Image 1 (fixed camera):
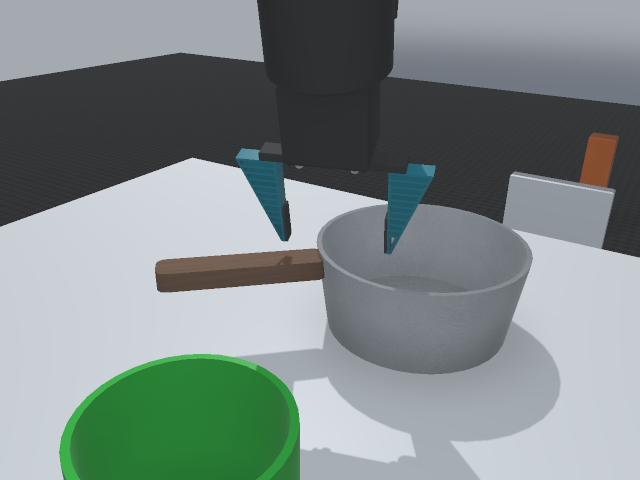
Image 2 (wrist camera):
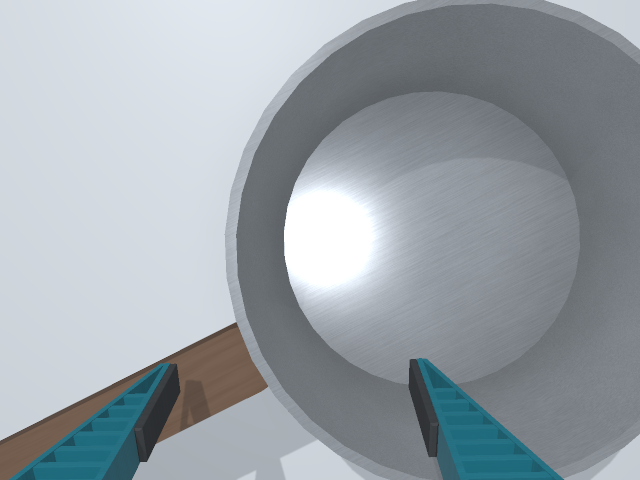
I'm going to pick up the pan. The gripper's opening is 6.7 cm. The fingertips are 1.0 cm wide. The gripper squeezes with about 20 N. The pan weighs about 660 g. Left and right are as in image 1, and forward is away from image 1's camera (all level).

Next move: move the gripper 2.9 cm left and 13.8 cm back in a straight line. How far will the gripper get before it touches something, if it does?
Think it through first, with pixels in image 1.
Path of the gripper's tip: [336, 243] to [282, 365]
Height above the table: 7.4 cm to 7.4 cm
Nothing is in the way.
Answer: All the way
